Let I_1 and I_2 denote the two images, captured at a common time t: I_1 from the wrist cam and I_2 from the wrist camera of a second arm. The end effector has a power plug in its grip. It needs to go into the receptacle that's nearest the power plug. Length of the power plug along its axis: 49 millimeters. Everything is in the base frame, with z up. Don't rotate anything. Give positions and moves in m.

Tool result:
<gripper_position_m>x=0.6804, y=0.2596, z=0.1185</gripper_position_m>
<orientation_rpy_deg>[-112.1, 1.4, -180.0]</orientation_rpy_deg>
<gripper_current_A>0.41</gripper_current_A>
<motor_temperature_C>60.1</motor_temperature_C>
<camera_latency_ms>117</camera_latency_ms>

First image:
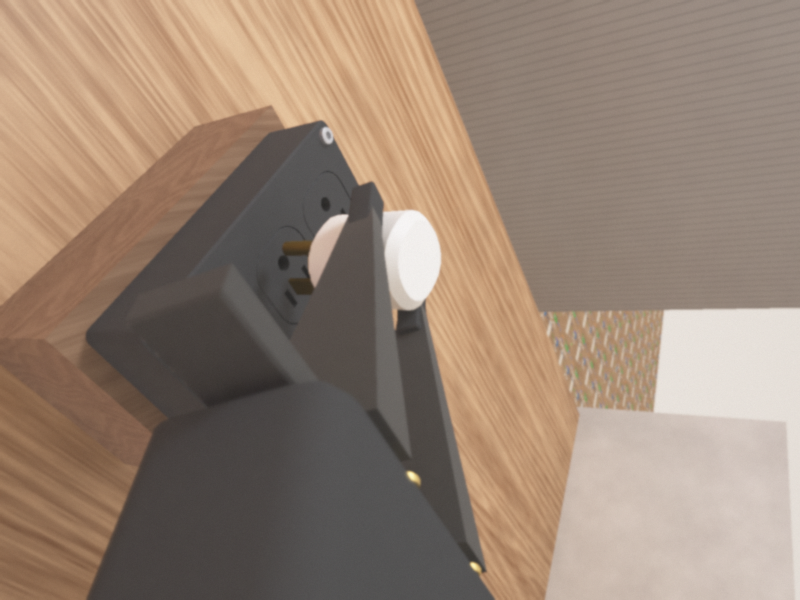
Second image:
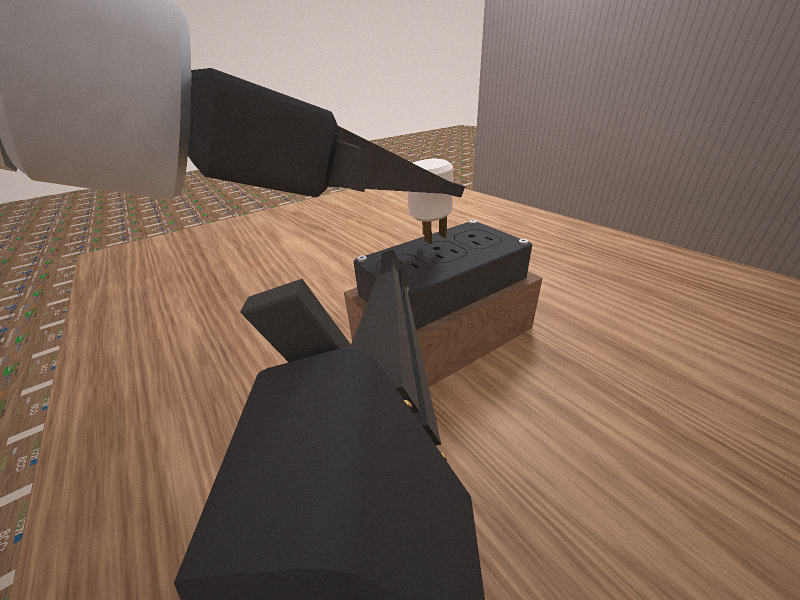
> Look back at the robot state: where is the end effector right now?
x=0.6804, y=0.2596, z=0.1185
